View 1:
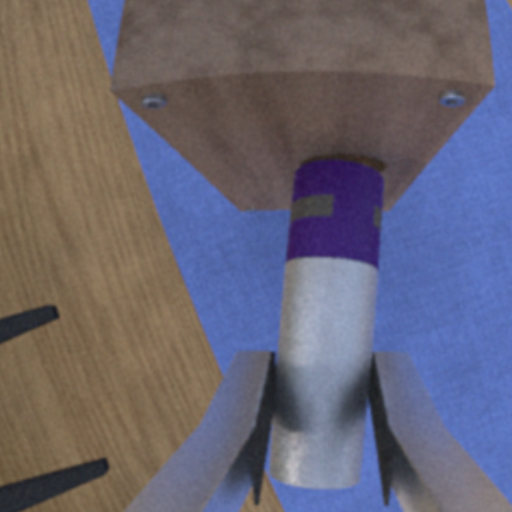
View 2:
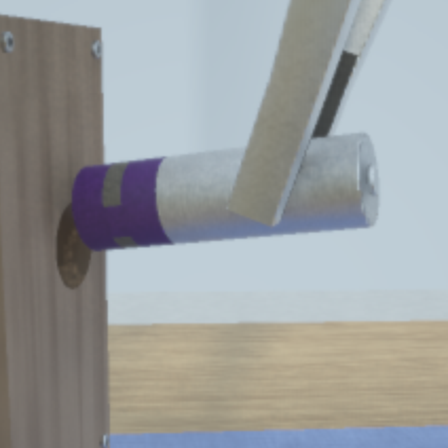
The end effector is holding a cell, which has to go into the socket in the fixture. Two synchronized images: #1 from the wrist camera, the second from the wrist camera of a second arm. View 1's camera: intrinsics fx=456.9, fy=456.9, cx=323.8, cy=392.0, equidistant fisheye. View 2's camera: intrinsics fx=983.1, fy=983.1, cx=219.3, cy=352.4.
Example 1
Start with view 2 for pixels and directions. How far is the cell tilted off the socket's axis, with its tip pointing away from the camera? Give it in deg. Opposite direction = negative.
+6

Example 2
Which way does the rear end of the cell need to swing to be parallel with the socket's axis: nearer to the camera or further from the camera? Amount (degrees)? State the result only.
Further, 6 degrees

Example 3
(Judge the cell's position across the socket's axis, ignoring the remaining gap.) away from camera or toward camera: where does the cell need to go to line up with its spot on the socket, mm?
away from camera, 2.8 mm

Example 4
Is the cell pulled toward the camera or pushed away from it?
pulled

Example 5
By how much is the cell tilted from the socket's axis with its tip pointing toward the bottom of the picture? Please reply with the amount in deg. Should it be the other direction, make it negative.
+8

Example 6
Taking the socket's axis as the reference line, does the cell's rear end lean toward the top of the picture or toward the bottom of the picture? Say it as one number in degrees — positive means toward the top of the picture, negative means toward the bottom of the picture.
+8
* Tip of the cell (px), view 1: [339, 177]
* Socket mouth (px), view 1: [343, 166]
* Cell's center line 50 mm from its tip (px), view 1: [321, 390]
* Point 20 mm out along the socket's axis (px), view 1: [342, 241]
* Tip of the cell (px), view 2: [91, 209]
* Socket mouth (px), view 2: [74, 245]
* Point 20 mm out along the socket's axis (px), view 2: [149, 249]
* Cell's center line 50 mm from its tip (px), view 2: [284, 188]
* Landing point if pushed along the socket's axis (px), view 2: [71, 208]
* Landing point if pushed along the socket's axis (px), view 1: [339, 155]

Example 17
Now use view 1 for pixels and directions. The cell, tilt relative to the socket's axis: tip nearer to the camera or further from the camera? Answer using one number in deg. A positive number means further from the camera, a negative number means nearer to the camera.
+9

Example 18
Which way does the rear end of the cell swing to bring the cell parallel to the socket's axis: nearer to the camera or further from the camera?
Further
